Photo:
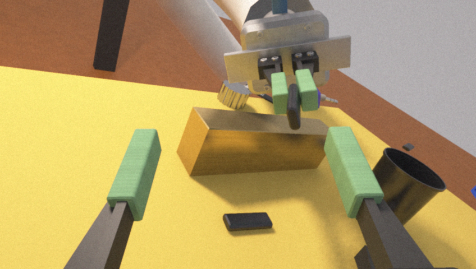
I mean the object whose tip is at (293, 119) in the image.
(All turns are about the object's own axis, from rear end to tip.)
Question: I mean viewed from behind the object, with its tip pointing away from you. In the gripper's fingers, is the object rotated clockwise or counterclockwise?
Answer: Clockwise
